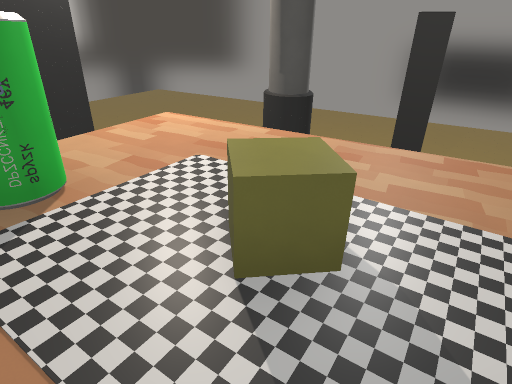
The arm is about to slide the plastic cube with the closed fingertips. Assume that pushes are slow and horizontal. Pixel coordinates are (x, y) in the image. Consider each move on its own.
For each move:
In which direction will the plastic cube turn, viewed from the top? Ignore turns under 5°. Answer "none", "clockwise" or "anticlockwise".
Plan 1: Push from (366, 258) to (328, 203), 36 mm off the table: anticlockwise
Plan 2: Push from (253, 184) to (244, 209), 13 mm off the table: anticlockwise
